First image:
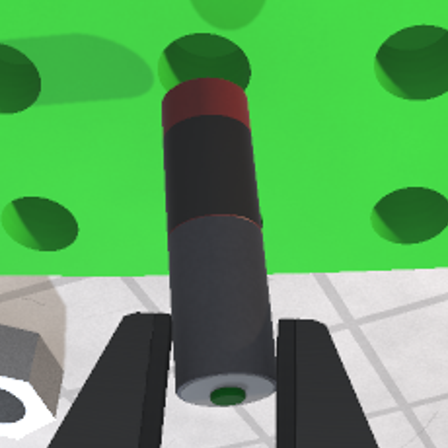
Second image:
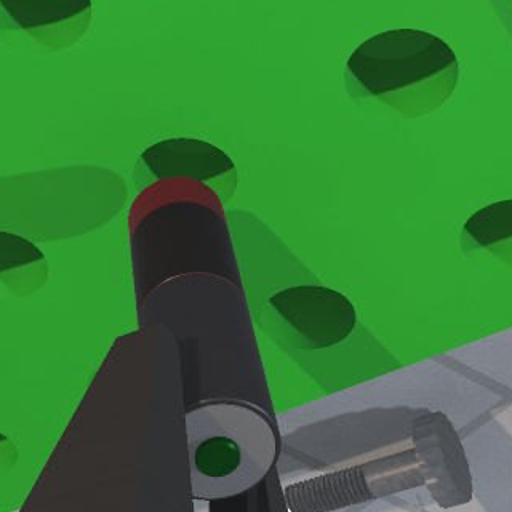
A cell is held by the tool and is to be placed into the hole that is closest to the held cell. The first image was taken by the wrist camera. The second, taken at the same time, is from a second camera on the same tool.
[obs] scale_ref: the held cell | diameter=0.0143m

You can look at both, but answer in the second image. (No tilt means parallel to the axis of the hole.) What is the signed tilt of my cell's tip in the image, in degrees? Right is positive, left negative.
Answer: -7.9°
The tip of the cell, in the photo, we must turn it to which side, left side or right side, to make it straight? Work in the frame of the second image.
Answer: right
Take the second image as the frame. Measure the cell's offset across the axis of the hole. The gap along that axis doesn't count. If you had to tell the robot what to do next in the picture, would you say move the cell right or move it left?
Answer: I'd say move it right.
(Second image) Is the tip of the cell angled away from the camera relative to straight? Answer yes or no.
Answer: yes
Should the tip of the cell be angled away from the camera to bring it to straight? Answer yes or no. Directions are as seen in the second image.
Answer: no
